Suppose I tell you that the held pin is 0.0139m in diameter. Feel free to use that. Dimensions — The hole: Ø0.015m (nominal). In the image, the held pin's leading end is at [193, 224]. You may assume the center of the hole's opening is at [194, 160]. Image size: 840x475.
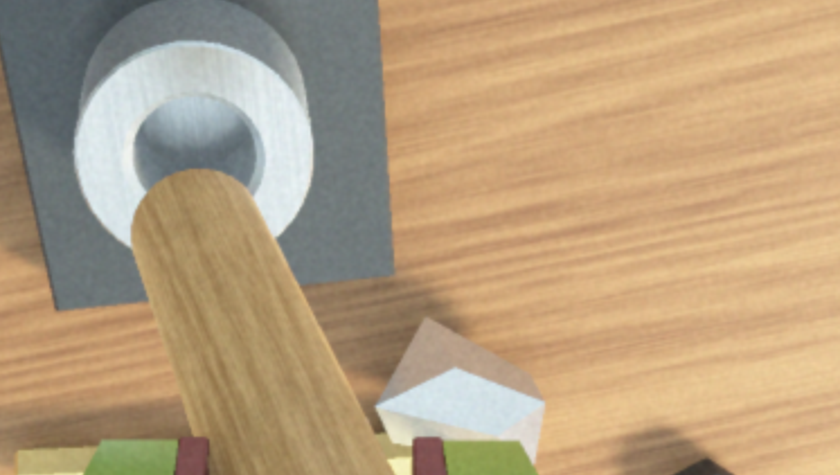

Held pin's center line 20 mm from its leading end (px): [228, 309]
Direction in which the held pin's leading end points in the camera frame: [-0.23, -0.57, 0.79]
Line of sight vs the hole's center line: 24°
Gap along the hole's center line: 24.0 mm
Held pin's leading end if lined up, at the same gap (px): [193, 253]

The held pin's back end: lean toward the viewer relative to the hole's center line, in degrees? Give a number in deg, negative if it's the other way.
2

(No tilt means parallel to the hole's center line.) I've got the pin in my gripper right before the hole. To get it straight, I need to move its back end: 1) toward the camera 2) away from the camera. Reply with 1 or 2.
2

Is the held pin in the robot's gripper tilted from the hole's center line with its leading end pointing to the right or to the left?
Left

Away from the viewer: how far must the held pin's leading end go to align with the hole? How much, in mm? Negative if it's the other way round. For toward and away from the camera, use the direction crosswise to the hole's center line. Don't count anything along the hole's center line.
3.5
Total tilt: 10°
